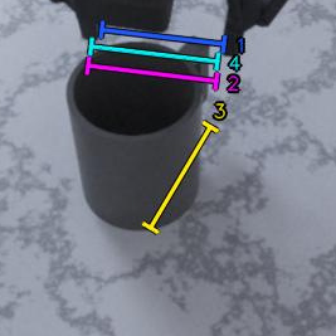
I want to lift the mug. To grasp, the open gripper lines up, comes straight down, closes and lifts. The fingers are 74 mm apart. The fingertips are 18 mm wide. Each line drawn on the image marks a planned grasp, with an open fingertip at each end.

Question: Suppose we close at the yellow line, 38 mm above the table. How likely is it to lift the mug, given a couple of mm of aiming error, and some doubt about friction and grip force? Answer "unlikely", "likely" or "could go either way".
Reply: unlikely
